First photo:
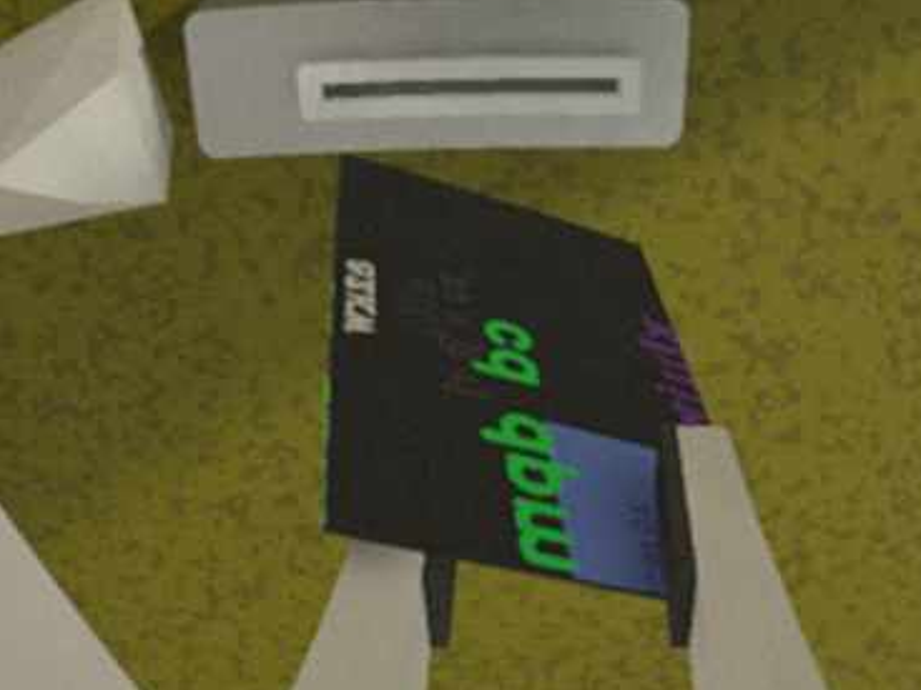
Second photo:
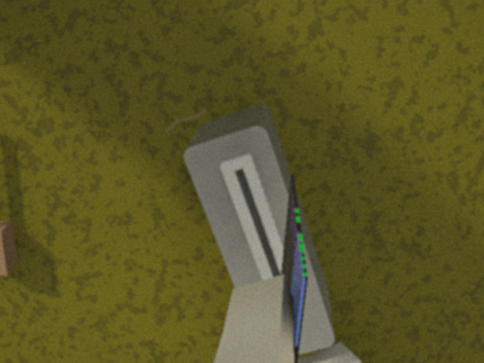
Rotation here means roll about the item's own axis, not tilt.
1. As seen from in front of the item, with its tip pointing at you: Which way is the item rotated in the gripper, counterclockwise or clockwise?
counterclockwise

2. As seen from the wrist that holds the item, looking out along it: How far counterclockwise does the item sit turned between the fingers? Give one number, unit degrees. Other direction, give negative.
-23.9
